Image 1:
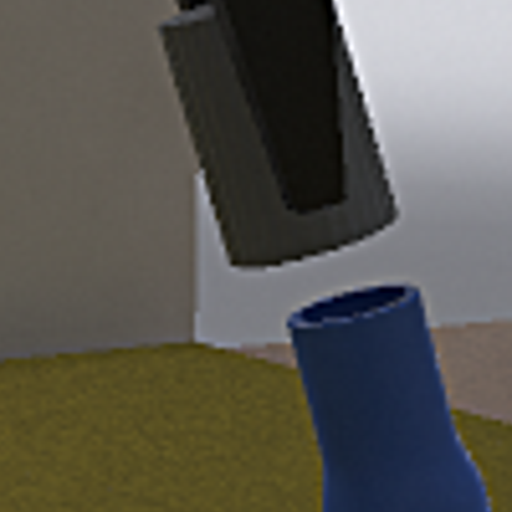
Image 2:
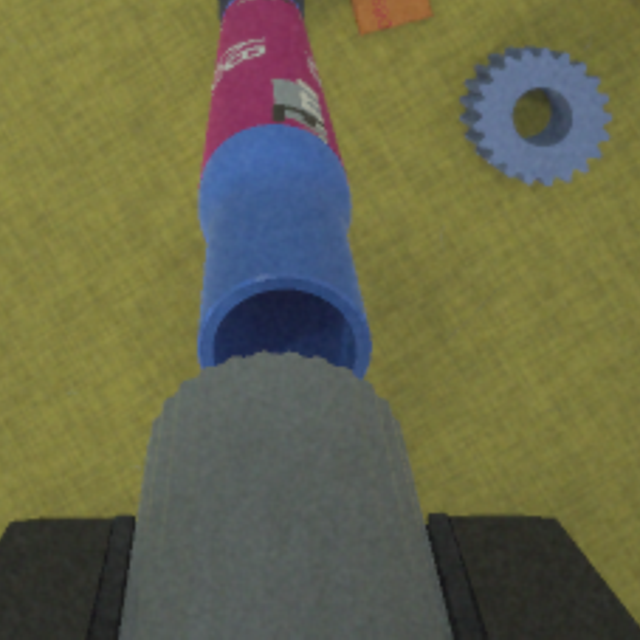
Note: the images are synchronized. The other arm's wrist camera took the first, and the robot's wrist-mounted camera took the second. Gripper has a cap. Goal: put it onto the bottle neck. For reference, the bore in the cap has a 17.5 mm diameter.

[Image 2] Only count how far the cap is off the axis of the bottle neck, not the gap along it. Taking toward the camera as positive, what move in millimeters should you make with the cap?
2.5 mm

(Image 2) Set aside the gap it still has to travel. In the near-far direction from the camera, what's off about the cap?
It's too far from the camera.

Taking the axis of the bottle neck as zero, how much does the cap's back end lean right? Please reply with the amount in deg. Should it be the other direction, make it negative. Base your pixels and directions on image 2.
0

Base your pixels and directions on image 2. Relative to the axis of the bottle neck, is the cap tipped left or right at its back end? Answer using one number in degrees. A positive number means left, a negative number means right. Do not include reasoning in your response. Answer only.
0
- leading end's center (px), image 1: (313, 239)
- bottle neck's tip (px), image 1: (352, 304)
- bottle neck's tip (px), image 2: (284, 351)
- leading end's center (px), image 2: (275, 456)
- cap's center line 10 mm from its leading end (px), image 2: (282, 590)
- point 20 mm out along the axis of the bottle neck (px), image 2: (299, 576)
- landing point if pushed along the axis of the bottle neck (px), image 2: (272, 373)
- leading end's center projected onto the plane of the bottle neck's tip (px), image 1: (331, 307)

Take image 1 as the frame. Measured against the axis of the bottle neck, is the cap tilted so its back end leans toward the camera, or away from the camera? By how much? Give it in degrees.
toward, 1 degree
